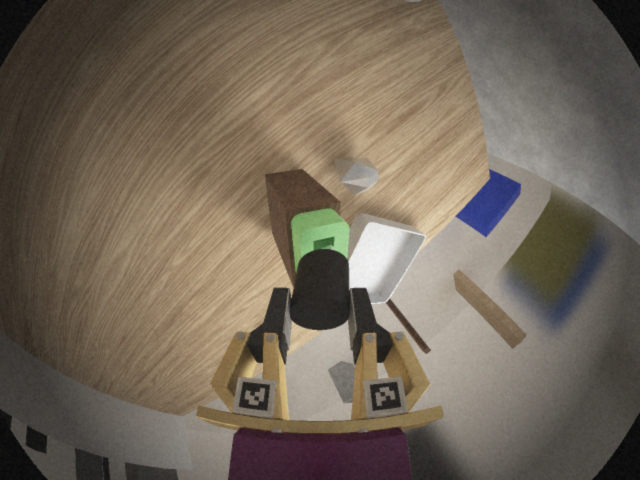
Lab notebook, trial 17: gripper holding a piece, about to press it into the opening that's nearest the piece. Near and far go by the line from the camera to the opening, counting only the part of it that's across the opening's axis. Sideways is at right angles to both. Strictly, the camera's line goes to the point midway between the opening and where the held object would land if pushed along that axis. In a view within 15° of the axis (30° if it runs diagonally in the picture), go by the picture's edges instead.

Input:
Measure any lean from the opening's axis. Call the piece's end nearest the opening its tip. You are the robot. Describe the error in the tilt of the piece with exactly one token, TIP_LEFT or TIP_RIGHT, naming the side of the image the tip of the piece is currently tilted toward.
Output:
TIP_RIGHT
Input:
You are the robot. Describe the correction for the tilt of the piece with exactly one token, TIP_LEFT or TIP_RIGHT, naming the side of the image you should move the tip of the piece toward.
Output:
TIP_LEFT
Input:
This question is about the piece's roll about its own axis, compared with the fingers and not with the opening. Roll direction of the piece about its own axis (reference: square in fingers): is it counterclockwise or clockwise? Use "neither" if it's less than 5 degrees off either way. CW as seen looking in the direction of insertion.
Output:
Counterclockwise
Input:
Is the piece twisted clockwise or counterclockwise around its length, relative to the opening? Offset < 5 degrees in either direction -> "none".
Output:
Counterclockwise
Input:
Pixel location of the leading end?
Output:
(324, 251)
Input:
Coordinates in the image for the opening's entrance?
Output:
(324, 243)
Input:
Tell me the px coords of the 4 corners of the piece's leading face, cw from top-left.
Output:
(313, 251), (331, 244), (335, 251), (318, 257)
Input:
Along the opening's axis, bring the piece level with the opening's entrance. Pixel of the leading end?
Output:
(320, 245)
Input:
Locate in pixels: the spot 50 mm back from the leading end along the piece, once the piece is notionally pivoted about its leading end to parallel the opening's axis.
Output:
(355, 297)
